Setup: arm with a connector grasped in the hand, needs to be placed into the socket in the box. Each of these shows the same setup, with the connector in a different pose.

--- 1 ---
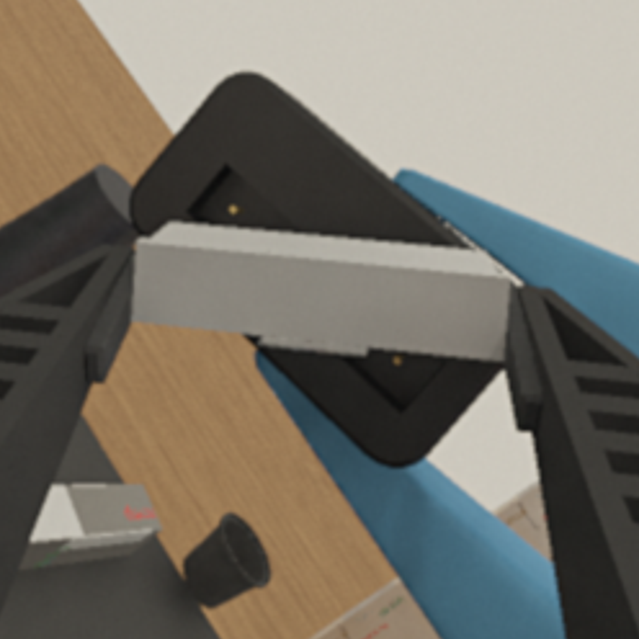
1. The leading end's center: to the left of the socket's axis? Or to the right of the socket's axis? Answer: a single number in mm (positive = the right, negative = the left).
3
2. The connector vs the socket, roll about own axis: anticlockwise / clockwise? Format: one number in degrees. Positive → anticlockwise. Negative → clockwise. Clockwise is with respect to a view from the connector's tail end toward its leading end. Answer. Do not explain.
35.3
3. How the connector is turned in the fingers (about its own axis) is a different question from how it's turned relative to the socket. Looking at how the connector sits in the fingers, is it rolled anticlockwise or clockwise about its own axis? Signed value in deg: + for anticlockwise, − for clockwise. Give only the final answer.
0.0
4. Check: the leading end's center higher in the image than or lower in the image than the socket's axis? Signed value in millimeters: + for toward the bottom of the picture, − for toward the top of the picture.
-2
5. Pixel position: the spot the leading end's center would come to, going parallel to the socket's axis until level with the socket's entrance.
(334, 267)

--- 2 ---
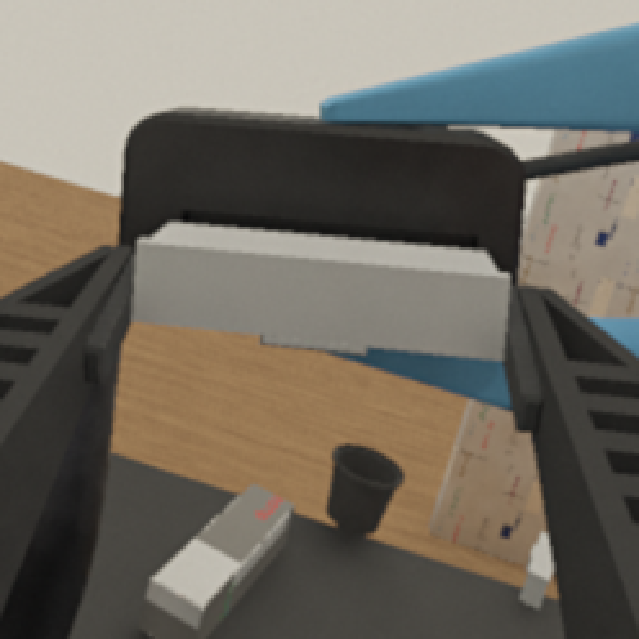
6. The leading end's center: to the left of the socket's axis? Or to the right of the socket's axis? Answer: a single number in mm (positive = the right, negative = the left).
0
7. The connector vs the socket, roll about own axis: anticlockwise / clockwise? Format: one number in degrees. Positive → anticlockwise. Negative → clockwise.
0.0
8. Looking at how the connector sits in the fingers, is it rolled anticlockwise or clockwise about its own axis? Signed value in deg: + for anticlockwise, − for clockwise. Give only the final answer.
0.0
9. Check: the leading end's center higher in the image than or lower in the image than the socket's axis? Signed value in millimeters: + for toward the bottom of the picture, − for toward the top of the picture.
0
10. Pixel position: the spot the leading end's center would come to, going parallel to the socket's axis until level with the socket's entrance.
(324, 256)

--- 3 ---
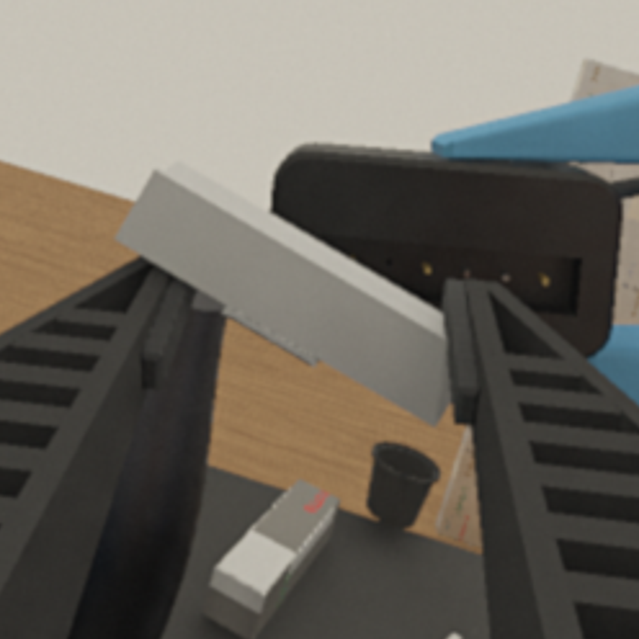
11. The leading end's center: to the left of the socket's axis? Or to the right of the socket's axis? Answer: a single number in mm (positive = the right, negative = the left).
-21
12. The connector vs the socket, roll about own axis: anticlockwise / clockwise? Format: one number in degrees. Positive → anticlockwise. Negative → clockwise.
-25.8
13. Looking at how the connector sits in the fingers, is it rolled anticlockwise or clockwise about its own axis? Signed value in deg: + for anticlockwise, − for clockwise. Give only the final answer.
-25.8
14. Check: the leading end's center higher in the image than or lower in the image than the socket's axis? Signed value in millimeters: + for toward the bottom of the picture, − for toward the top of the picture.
-7
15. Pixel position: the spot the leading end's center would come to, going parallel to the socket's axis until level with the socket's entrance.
(311, 224)

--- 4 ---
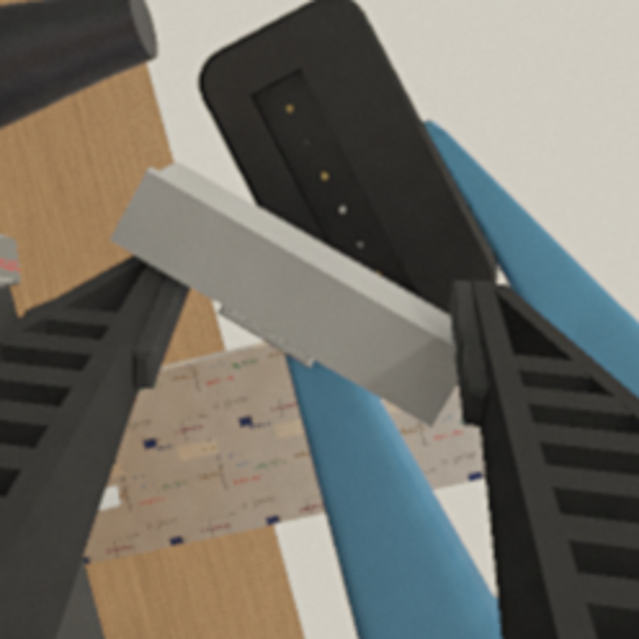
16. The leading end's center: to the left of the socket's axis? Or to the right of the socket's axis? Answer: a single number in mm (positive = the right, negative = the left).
-4
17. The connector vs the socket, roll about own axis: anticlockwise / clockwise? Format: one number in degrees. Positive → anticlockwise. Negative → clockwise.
33.4
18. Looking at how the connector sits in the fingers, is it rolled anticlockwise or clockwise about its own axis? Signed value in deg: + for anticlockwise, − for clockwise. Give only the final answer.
-24.8
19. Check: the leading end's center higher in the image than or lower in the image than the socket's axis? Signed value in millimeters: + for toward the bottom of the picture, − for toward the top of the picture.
7
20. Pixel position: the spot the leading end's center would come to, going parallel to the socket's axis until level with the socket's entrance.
(310, 236)

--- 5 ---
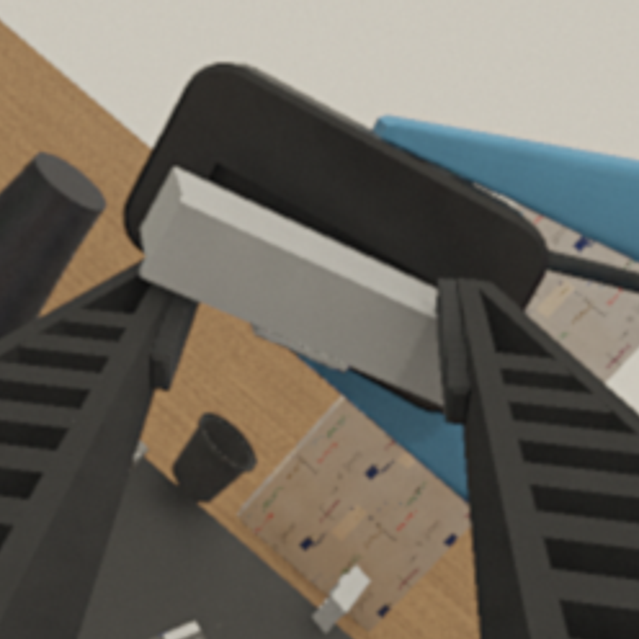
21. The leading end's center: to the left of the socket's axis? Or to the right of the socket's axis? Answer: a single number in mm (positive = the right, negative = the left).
-4
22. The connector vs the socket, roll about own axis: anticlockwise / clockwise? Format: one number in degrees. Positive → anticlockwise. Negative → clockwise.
-0.5
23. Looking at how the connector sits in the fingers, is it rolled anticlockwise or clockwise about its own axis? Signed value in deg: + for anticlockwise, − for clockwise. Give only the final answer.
-26.0
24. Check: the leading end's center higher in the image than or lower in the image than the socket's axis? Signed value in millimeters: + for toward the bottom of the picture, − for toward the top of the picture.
-2
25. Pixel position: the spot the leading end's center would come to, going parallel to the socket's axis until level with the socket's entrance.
(301, 246)

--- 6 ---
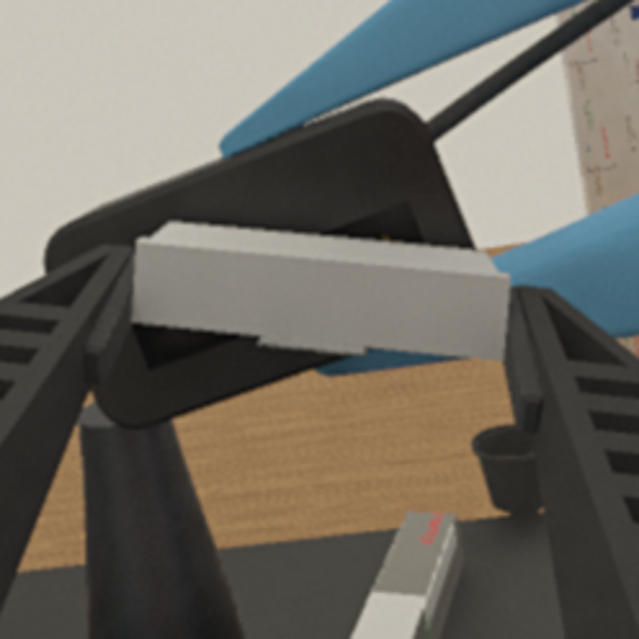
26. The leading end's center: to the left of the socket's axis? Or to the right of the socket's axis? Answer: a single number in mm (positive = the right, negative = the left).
6
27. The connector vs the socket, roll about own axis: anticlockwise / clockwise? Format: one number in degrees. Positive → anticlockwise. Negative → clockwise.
-25.9
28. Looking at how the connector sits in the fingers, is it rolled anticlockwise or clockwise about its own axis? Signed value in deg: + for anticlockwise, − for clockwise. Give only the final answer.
0.0
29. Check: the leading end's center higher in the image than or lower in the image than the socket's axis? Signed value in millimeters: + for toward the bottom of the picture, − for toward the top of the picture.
-3
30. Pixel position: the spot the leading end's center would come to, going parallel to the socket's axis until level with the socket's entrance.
(322, 265)

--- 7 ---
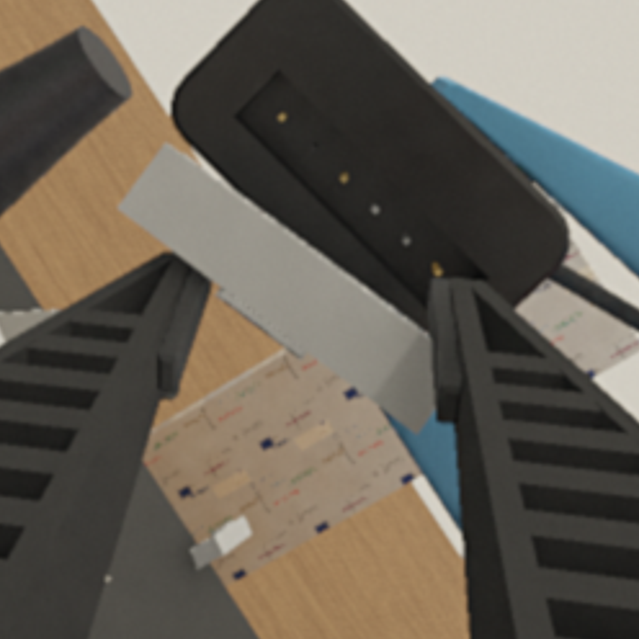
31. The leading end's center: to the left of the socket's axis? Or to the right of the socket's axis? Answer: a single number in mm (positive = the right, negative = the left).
-9
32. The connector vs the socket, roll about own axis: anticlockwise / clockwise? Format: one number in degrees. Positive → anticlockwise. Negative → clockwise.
8.8
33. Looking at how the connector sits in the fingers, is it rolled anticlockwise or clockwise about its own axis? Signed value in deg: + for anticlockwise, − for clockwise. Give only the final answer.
-31.3
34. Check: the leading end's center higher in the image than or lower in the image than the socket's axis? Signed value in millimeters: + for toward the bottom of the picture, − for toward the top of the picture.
8
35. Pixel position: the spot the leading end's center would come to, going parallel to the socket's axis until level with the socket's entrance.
(296, 255)

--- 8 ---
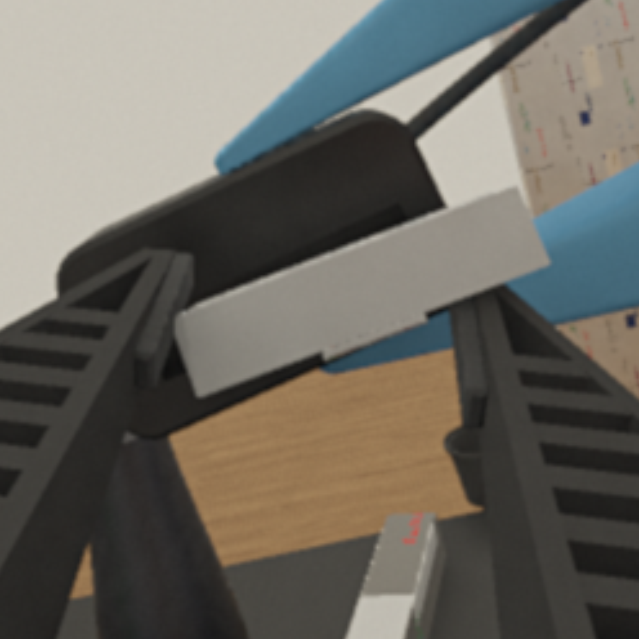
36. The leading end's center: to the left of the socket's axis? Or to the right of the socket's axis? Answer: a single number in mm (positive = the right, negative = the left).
9
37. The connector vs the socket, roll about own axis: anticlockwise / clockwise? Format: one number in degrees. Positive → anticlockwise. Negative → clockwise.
-3.6
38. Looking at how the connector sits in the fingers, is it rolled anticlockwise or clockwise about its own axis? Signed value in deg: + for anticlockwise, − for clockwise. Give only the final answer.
26.1
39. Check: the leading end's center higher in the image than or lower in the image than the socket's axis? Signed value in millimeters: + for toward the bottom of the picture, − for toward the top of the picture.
-4
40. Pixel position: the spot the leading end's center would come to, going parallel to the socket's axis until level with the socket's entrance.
(350, 263)
